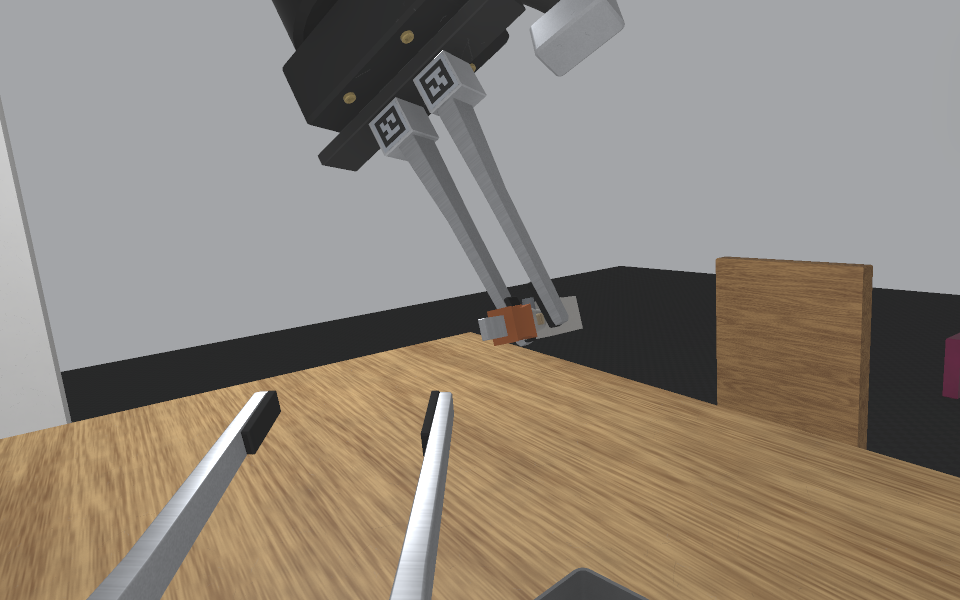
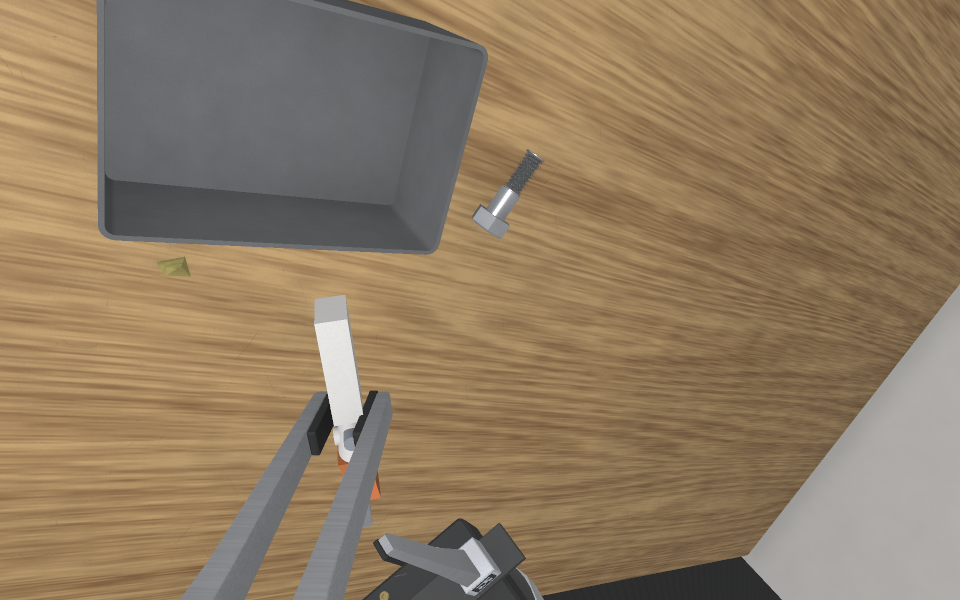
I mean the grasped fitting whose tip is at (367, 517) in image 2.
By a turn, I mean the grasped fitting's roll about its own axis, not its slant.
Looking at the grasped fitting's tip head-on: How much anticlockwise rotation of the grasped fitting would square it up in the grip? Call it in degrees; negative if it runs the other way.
+18
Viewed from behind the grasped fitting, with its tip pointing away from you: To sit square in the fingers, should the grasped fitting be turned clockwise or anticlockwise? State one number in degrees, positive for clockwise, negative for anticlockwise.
+18
